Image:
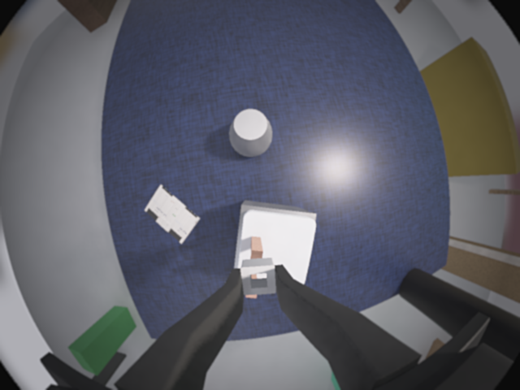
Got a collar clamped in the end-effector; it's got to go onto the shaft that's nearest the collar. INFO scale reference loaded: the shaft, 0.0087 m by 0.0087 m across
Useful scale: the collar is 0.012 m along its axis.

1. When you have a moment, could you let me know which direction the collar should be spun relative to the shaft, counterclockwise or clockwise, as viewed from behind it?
Clockwise
